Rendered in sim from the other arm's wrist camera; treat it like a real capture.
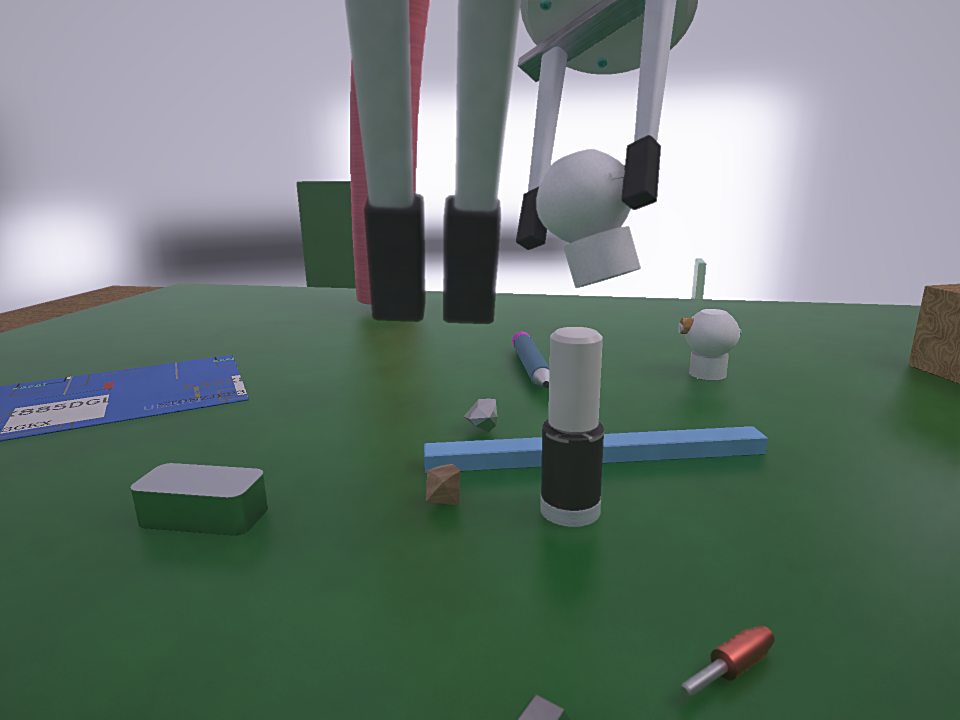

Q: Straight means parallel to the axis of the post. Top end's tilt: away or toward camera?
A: away
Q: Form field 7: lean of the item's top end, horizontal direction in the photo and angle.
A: Left, 18°
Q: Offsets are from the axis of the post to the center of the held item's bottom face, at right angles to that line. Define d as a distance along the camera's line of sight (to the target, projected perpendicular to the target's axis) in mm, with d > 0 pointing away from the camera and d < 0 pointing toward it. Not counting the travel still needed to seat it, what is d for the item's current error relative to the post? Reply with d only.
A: -9
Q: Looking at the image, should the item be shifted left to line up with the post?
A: Yes
